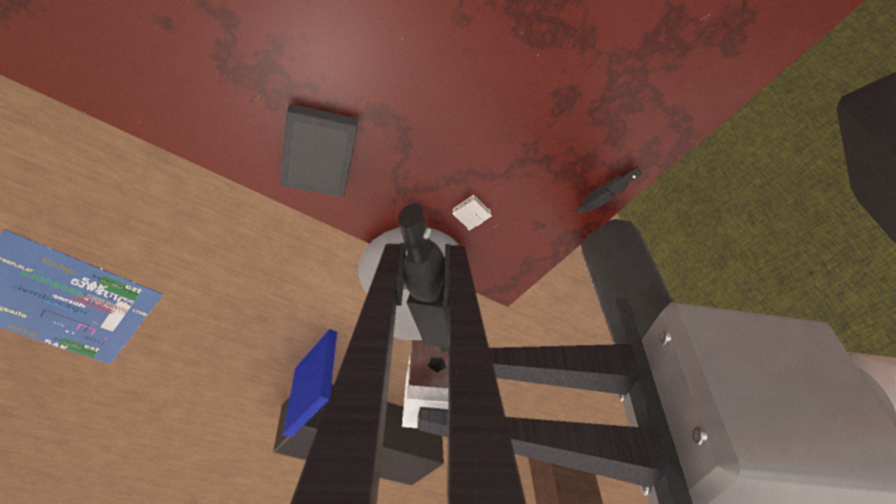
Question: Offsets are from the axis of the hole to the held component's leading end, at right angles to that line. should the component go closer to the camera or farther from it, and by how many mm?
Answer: farther from the camera, 1.0 mm

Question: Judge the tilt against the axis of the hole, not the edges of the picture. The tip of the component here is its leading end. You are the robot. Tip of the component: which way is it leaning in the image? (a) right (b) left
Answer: a

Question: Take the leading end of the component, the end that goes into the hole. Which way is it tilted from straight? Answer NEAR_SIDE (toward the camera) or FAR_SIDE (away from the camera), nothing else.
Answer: FAR_SIDE

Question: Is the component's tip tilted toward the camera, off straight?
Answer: No.

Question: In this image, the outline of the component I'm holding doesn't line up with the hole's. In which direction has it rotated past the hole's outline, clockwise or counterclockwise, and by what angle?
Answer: Clockwise, 14.0°.

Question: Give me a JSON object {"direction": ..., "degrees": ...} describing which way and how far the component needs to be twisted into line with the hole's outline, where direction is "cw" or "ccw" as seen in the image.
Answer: {"direction": "ccw", "degrees": 14.0}

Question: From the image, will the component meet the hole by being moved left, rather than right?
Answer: Yes

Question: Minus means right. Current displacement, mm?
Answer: -1.0 mm

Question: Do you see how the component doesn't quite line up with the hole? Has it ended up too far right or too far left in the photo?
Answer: It's ended up too far right.
